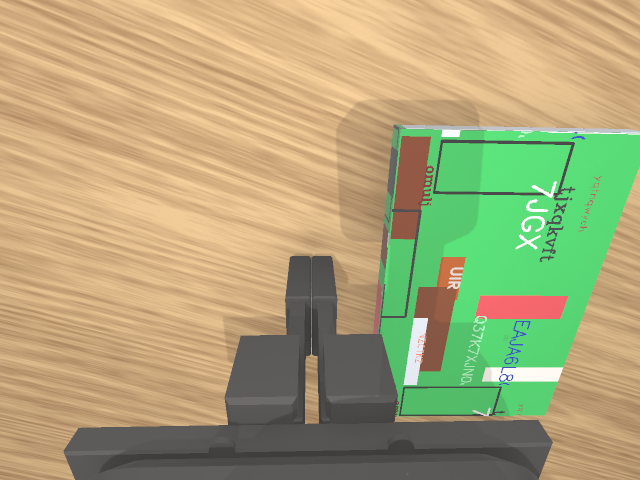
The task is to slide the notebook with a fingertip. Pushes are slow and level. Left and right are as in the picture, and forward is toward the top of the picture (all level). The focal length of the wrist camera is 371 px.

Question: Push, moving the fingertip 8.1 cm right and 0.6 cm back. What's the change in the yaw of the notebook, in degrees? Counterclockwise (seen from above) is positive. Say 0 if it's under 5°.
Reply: 0
